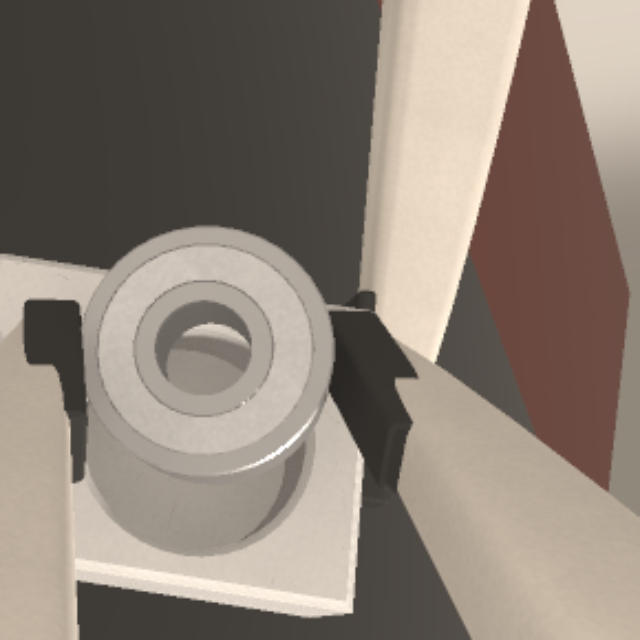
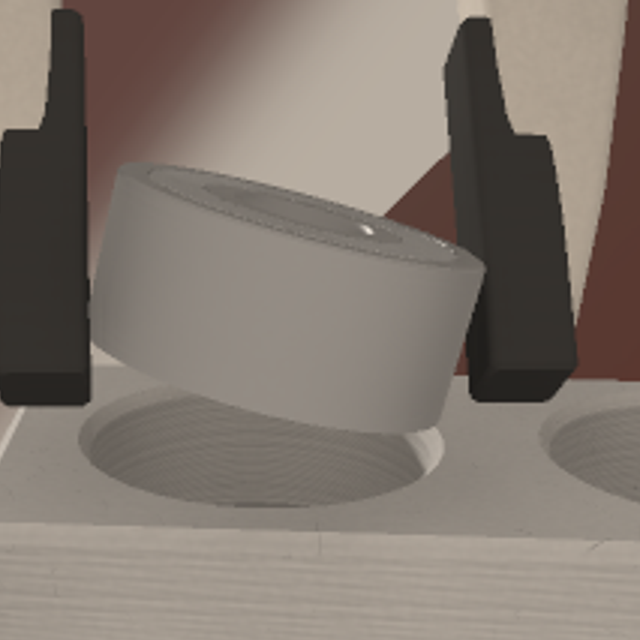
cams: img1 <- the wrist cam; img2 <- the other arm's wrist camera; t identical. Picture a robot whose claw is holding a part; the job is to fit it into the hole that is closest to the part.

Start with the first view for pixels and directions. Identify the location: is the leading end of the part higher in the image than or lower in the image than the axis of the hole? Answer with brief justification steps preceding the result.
Leading end at (210, 366), hole at (195, 433)
Gap along the axis ≈ 9.4 mm
Pushed straight in, it lands at (200, 382)
Its miss has a component of 51.8 px toward the top of the picture
Scale that way ≈ 6.68 px/mm
Offset = 51.8 / 6.68 = 7.8 mm
=> Higher
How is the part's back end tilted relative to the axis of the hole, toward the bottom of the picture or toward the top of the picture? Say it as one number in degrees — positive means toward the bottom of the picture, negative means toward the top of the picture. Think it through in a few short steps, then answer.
Leading end at (210, 366)
10 mm back along its center line: (205, 353)
If it were straight, that would be at (223, 348)
The difference has a component of 4.6 px toward the bottom of the picture
At about 7.37 px/mm, that's 4.6 / 7.37 = 0.6 mm
Its back end leans asin(0.6 / 10) = 3° that way, so its leading end points toward the top of the picture
=> 3
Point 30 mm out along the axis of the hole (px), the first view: (233, 388)
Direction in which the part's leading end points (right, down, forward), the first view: [0.21, 0.22, 0.95]
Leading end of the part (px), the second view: (263, 368)
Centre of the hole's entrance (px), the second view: (261, 436)
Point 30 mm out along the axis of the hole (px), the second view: (269, 115)
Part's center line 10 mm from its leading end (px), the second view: (292, 259)
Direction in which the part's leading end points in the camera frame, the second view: [-0.25, 0.91, 0.33]
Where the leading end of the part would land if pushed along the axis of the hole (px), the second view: (261, 466)
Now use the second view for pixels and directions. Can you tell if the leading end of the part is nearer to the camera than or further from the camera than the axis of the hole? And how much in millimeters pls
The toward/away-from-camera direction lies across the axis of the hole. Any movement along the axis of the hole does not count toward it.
7.8 mm nearer
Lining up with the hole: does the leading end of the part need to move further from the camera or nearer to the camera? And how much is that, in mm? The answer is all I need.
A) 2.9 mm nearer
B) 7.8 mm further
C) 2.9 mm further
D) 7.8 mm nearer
B
